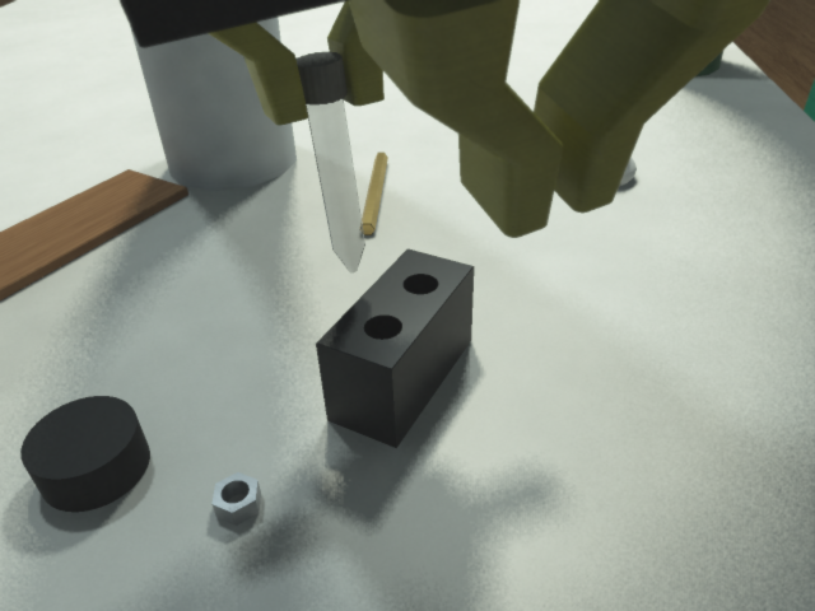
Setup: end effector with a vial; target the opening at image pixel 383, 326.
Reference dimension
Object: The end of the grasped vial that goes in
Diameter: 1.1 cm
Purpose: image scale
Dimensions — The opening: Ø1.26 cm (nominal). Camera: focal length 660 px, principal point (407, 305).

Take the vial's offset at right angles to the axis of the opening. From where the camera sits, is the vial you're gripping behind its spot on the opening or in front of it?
Behind
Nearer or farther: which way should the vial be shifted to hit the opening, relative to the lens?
Nearer
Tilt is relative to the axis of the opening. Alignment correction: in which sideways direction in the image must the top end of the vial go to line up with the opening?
Right
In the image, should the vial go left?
No
